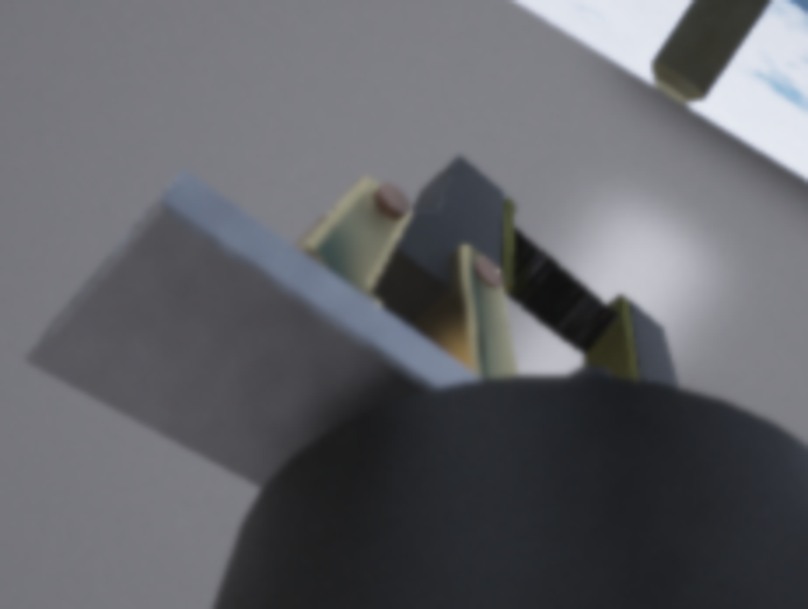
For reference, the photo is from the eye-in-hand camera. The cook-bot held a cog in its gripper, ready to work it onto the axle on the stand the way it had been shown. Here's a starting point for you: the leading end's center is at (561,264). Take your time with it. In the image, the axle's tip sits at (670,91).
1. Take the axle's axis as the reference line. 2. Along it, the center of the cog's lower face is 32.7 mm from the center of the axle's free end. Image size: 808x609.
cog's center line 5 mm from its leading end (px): (541,288)
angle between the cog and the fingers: 65°
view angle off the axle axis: 80°
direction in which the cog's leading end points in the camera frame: [0.64, -0.76, -0.04]
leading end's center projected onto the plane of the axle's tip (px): (675,95)
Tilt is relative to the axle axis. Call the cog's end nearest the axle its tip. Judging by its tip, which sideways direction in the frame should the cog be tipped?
Left
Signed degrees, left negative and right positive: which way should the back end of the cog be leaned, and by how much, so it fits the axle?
+6°
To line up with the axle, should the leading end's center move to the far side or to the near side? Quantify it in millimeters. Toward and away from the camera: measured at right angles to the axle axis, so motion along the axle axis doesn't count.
Hard to tell from this view: somewhere between 7 mm to the near side and 6 mm to the far side. A closer look or another angle would help.
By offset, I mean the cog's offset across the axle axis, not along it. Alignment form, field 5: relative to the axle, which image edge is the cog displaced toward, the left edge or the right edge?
Right edge
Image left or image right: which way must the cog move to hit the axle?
Image left
